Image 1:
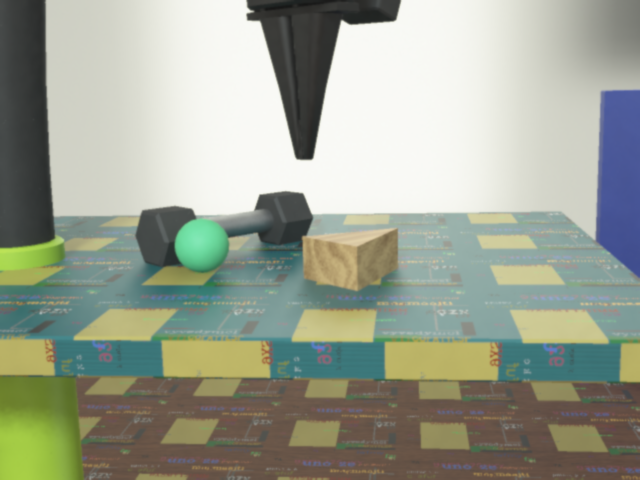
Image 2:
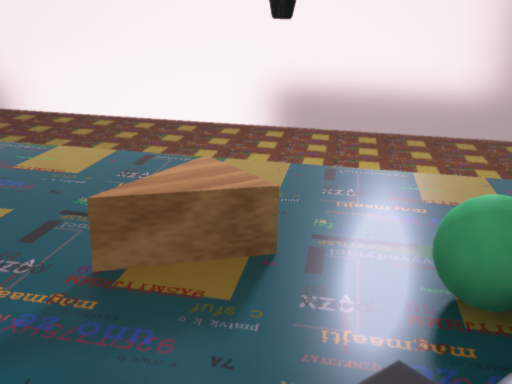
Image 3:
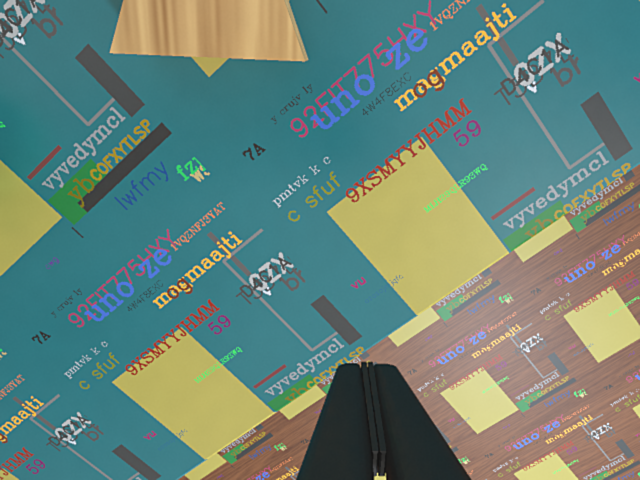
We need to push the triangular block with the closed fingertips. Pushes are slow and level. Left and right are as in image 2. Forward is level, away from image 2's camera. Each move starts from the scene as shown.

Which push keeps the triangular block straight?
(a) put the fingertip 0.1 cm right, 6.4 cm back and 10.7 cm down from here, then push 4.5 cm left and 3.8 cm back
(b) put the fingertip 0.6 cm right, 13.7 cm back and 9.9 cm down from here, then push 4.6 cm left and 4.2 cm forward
(a)
